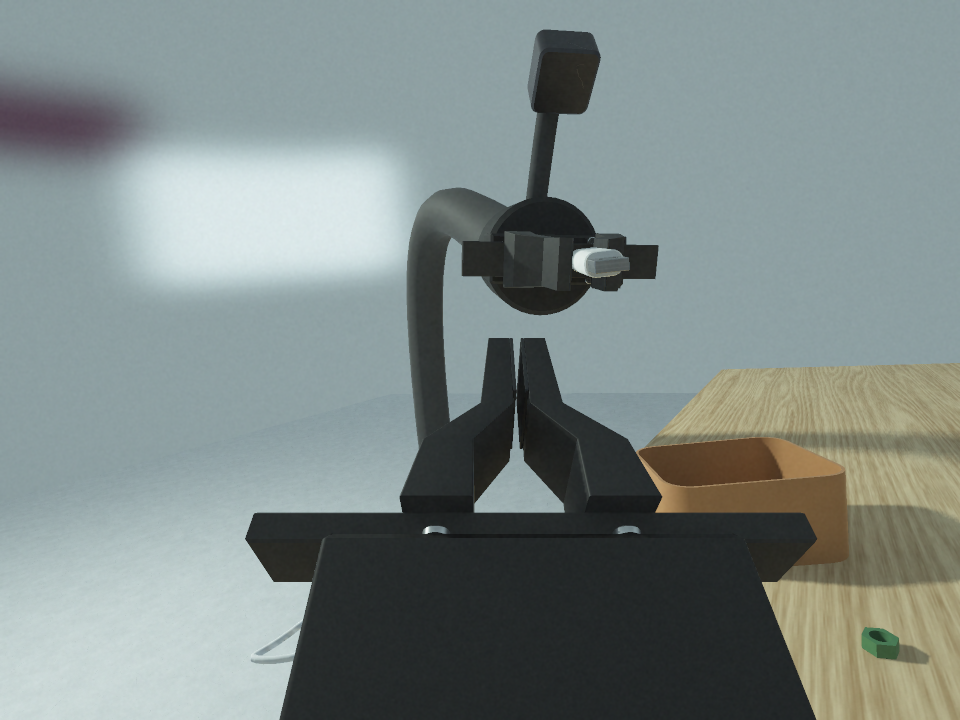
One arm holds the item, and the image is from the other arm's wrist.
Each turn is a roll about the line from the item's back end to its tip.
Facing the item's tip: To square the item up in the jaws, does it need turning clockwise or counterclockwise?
Clockwise
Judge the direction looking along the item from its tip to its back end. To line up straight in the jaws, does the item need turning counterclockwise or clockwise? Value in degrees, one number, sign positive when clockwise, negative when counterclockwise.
7.6
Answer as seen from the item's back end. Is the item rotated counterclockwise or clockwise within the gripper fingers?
Clockwise
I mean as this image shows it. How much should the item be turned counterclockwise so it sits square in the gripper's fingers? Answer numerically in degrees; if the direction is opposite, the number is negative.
-7.6
